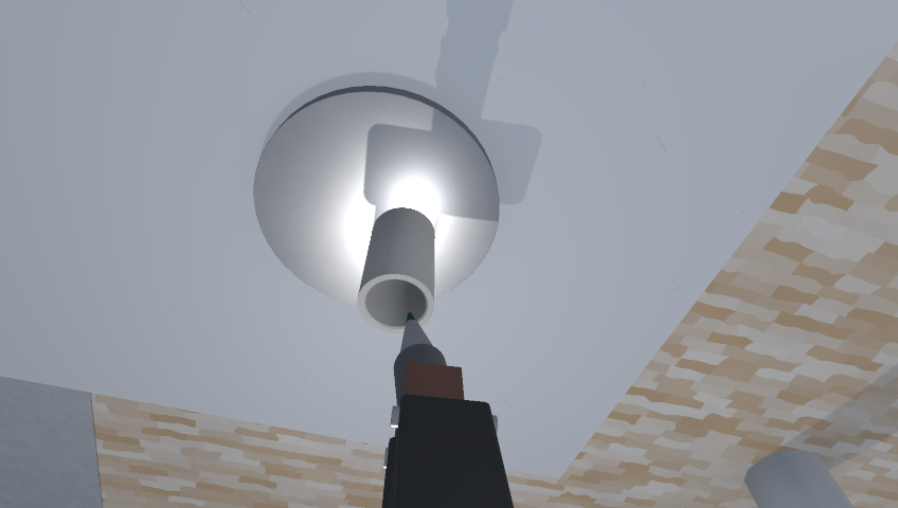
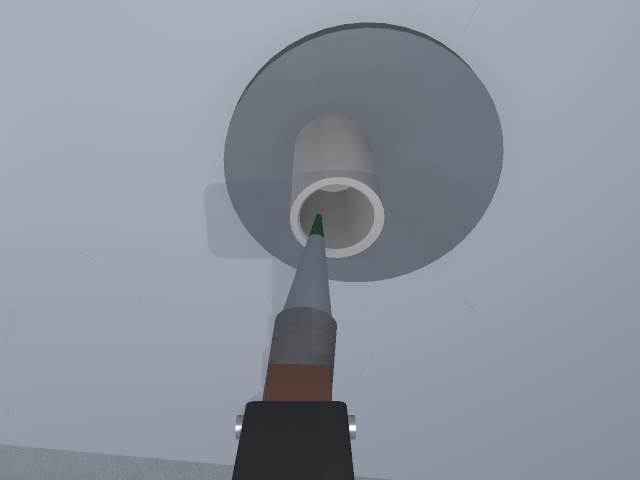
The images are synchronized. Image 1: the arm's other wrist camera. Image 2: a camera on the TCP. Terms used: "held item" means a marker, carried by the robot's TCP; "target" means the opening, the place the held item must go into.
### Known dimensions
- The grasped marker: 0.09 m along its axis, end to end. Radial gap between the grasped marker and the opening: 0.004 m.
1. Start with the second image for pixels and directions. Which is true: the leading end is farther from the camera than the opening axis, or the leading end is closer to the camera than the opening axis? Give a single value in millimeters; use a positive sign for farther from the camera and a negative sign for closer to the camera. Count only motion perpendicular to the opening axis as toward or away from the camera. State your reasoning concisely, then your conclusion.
The second image: leading end at x=318, y=215, opening at x=337, y=219
The first image: leading end at x=409, y=314, opening at x=395, y=305
Let g be the gap along the axis, d the offset away from the second image's camera, and s the offset to the right in the second image
s ≈ -6.4 mm
In the second image it looks -1.8 mm out along the axis: 0.52 g + 0.85 d + 0.03 s = -1.8
In the first image it looks 3.4 mm out along the axis: 0.64 g - 0.77 d + 0.03 s = 3.4
Solving: g = 1.9 mm, d = -3.1 mm
Answer: -3.1
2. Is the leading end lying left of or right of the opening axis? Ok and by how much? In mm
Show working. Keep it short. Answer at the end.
Leading end at x=318, y=215, opening at x=337, y=219
Gap along the axis ≈ 1.9 mm
Pushed straight in, it lands at x=318, y=212
Its miss has a component of 18.1 px left
Scale that way ≈ 2.85 px/mm
Offset = 18.1 / 2.85 = 6.4 mm
Answer: Left, 6.4 mm
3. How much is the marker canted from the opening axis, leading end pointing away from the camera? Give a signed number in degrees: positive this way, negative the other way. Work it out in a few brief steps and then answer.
If it were straight, the marker would be seen about 31° from end-on
It's seen about 48° from end-on
Its tail end leans 48 - 31 = 17° farther from the camera, so its leading end points closer to the camera
Answer: -17
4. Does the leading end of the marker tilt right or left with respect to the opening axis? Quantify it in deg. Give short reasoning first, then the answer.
Leading end at x=318, y=215
50 mm back along its center line: x=303, y=342
If it were straight, that would be at x=320, y=310
The difference has a component of 19.5 px left
At about 3.57 px/mm, that's 19.5 / 3.57 = 5.5 mm
Its tail end leans asin(5.5 / 50) = 6° that way, so its leading end points right
Answer: Right, 6°
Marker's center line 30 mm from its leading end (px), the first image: x=416, y=348
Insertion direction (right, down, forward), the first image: [-0.02, -0.55, 0.83]
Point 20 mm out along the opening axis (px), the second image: x=339, y=251
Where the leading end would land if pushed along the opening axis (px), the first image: x=410, y=311
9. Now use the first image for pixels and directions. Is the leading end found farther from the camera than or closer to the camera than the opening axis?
Farther
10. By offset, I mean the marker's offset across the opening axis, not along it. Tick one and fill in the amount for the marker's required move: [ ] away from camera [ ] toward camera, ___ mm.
Toward camera, 2.9 mm
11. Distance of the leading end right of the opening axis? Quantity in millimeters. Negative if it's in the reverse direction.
+6.4
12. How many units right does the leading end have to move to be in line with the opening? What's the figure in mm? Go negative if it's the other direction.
-6.4
